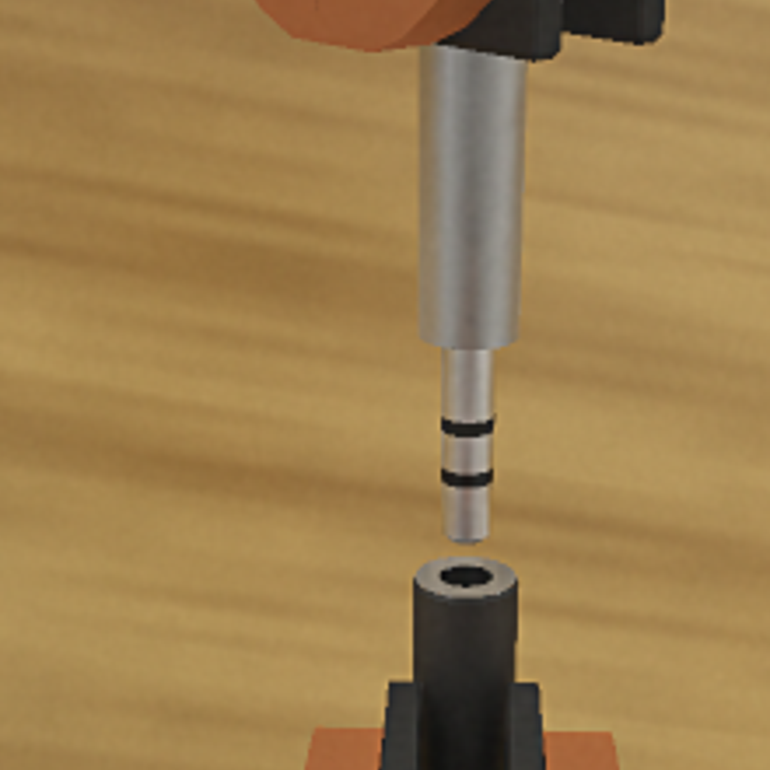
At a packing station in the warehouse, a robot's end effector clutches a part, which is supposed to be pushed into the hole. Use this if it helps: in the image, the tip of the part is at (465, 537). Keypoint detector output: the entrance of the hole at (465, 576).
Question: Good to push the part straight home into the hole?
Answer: Yes. It's lined up and straight, so push it straight in.

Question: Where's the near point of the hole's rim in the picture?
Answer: (465, 587)

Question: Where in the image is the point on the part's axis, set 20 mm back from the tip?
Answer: (470, 240)

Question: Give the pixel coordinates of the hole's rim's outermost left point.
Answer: (438, 576)

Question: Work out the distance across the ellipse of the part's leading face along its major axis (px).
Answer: 36

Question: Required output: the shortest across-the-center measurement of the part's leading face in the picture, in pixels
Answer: 14

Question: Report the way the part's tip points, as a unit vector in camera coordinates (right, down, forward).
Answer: [-0.02, 0.86, 0.51]

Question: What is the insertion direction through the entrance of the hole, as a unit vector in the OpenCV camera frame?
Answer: [-0.02, 0.86, 0.51]

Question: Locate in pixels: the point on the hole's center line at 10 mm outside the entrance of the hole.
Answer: (467, 437)

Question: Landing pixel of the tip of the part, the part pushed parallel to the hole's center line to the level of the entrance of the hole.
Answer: (465, 577)

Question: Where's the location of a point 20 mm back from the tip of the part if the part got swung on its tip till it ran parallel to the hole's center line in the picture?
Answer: (470, 240)
